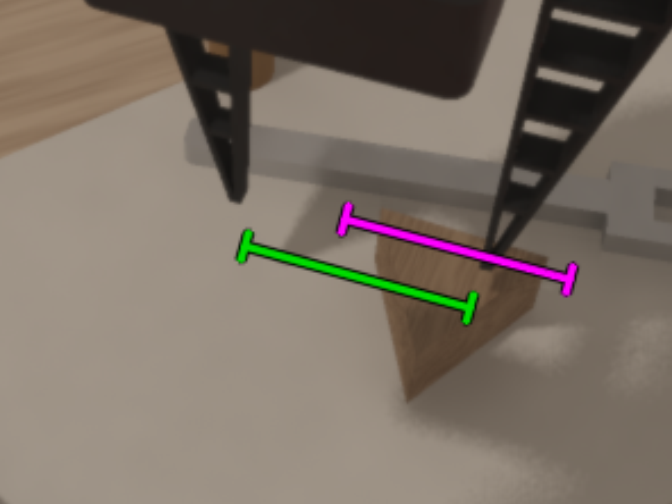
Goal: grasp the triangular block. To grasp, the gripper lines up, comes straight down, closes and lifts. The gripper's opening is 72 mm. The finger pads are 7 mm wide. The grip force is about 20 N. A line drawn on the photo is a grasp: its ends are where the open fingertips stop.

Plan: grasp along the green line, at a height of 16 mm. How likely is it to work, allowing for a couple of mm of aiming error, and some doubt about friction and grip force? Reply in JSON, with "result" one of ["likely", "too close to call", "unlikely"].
{"result": "unlikely"}
